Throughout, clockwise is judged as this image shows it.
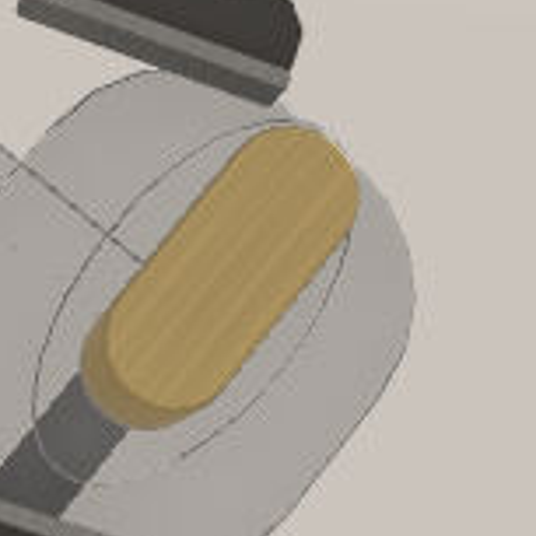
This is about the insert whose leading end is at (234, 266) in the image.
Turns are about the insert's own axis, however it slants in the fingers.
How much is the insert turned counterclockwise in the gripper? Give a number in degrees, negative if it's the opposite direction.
-20.6
